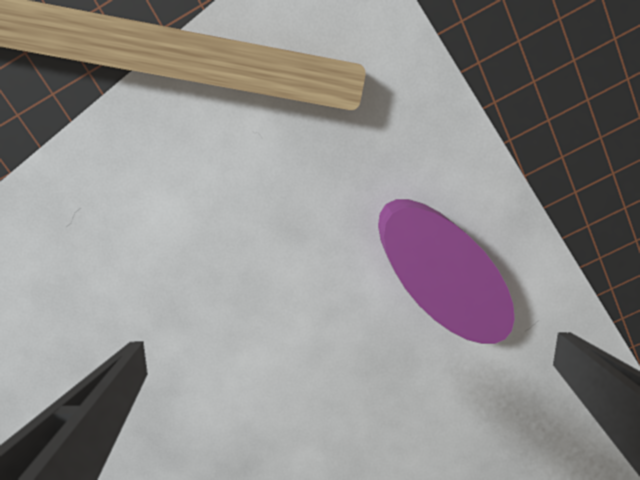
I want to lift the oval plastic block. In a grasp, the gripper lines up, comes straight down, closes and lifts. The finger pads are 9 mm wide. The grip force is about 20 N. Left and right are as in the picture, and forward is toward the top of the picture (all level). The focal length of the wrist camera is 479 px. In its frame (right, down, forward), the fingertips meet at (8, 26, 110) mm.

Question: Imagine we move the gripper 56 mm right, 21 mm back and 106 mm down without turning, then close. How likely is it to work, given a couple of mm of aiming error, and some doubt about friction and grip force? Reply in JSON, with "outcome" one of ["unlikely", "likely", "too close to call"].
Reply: {"outcome": "too close to call"}
